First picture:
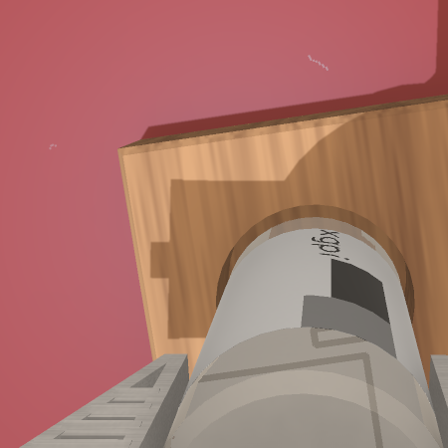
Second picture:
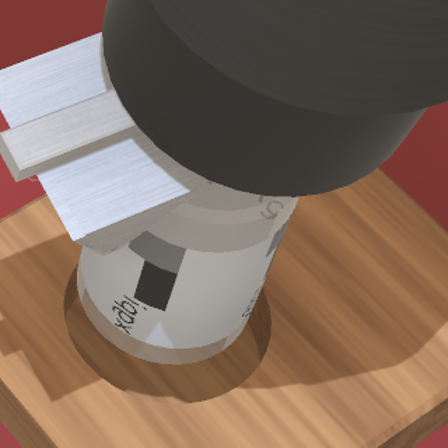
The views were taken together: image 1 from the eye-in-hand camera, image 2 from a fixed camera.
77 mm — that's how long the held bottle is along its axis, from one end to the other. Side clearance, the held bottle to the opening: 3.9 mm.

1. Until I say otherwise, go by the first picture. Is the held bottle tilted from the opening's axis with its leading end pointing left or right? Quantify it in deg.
1° left
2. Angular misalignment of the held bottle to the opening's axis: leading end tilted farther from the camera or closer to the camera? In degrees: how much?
4° closer
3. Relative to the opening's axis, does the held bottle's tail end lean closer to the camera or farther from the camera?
farther
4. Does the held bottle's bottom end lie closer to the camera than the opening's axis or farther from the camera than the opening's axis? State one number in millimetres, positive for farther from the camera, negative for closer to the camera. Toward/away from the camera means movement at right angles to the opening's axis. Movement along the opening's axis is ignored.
-3.2
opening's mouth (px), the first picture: (315, 302)
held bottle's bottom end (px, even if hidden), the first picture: (314, 298)
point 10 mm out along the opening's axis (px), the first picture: (313, 320)
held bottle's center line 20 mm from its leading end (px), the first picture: (312, 343)
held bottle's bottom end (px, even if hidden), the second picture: (162, 289)
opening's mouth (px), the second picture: (167, 312)
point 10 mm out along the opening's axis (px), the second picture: (172, 288)
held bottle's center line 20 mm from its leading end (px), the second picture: (177, 245)
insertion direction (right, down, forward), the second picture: [0.00, 0.65, 0.76]
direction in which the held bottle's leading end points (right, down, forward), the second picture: [-0.05, 0.60, 0.80]
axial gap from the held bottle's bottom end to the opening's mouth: 5.2 mm
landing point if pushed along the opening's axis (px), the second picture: (160, 301)
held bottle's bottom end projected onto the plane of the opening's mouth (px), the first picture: (315, 290)
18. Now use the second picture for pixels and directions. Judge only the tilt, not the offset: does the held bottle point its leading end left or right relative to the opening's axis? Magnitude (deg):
3° left
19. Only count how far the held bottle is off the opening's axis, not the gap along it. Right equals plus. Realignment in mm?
2.1 mm
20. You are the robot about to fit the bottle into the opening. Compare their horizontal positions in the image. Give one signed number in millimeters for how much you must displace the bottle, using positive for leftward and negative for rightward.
-2.1 mm
